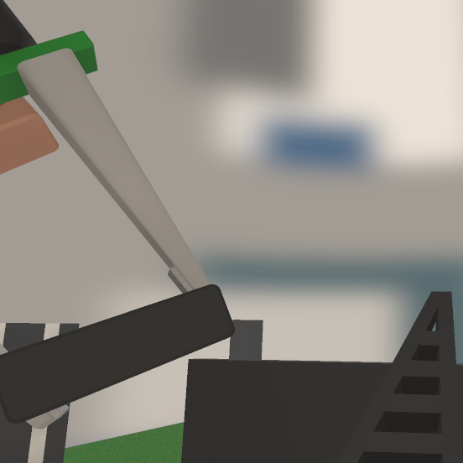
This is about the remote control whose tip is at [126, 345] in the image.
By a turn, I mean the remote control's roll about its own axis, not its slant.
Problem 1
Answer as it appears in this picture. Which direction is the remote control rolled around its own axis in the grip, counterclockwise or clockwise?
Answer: clockwise
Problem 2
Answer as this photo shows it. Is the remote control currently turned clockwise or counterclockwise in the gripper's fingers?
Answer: clockwise
